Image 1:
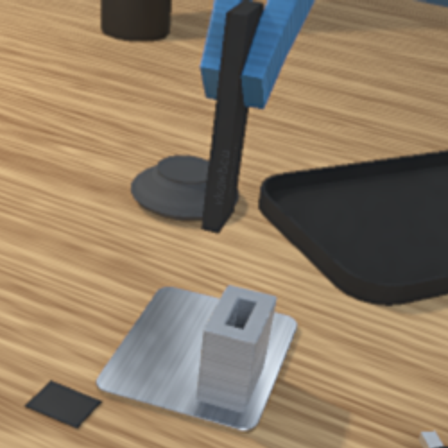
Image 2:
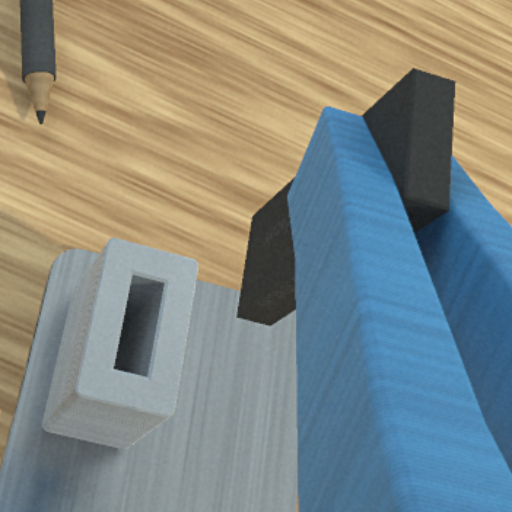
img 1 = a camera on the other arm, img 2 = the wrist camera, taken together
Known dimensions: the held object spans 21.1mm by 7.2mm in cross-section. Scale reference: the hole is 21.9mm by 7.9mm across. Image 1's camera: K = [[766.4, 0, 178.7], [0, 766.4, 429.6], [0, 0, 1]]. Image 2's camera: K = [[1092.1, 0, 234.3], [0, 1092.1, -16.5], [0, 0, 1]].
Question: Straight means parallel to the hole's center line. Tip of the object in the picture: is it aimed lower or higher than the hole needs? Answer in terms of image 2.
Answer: higher

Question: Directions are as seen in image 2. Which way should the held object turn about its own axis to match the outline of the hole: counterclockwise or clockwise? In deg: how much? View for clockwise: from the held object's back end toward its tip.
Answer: 0°

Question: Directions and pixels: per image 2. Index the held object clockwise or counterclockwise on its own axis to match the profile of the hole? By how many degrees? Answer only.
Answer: 0°

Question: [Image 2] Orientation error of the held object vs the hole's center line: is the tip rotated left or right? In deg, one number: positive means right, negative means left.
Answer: +1
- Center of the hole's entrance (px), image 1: [241, 312]
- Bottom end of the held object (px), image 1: [217, 221]
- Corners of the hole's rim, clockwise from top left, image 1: [239, 296], [257, 301], [243, 328], [225, 323]
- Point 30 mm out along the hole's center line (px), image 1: [251, 248]
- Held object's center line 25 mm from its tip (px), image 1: [226, 157]
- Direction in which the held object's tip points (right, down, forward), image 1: [-0.09, 0.76, 0.65]
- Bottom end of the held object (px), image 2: [260, 270]
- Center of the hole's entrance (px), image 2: [140, 323]
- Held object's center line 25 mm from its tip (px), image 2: [306, 234]
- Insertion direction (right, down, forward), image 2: [-0.33, 0.52, 0.79]
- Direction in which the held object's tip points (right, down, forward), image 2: [-0.32, 0.48, 0.82]
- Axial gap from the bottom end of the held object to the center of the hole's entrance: 40 mm
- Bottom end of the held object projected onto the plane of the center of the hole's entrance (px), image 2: [199, 325]
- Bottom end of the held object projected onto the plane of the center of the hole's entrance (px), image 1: [208, 308]
